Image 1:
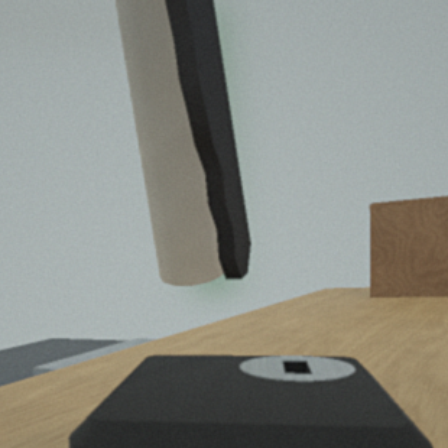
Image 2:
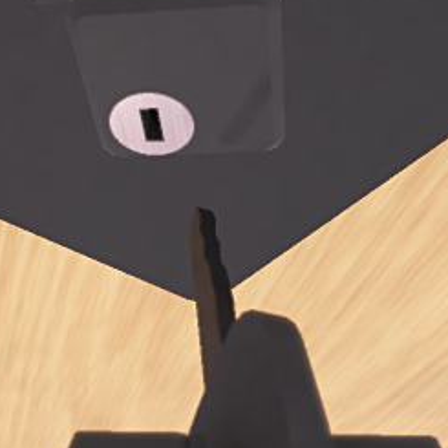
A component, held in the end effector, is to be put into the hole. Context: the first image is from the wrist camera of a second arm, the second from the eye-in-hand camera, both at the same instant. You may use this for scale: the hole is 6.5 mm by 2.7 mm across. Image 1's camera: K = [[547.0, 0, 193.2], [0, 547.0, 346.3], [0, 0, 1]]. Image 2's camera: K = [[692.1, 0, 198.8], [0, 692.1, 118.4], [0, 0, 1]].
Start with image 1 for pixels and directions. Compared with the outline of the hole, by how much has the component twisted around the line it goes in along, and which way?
Clockwise, 24.1°.

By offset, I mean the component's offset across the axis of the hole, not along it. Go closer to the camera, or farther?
Closer.

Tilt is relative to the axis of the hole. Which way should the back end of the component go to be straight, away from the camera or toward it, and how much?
Away from the camera, 19.5 degrees.

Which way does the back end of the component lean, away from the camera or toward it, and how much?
Toward the camera, 19.5 degrees.

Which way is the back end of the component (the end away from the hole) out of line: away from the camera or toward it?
Toward it

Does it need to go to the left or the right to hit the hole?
right

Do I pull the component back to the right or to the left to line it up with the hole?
right

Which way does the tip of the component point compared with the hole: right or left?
Right

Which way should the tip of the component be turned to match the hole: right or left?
Left
